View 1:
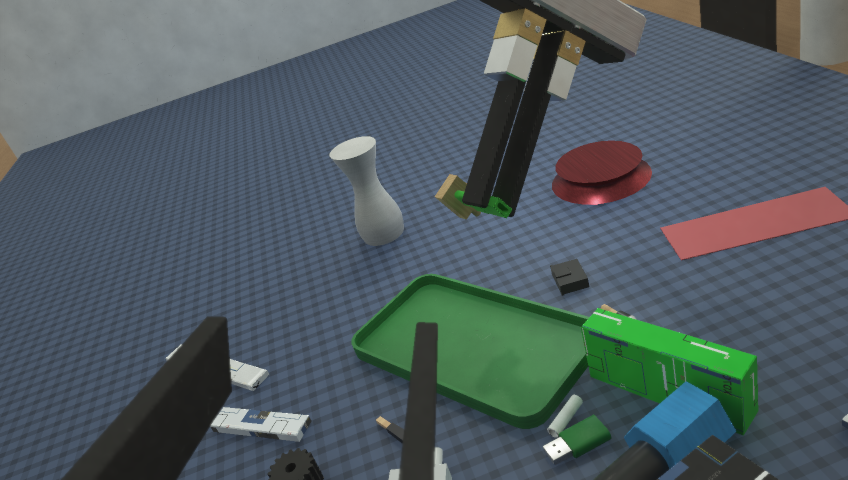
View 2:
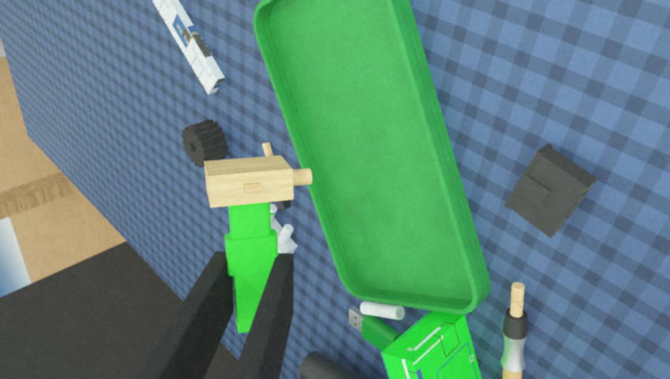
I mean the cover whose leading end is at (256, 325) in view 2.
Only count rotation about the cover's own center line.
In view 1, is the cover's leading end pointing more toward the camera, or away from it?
Toward

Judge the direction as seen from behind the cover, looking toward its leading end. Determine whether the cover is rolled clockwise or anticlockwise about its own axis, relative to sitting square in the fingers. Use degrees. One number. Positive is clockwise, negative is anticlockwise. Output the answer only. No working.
-18.3

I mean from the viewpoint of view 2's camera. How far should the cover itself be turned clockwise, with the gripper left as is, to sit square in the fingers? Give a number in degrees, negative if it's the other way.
18.3

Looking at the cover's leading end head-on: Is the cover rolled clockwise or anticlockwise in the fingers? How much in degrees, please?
Clockwise, 18.3°
